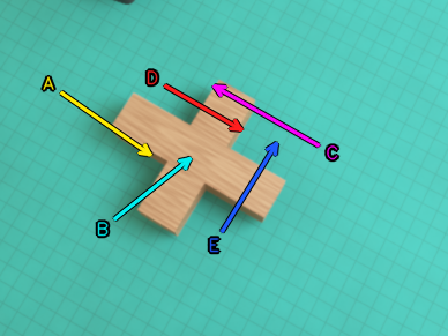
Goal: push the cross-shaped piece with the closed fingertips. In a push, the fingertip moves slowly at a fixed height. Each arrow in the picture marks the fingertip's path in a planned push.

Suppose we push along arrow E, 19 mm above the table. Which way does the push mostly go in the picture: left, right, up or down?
up

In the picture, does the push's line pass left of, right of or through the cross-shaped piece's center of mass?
Right of it

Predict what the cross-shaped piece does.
It slides, and turns counterclockwise by about 50° (seen from above).
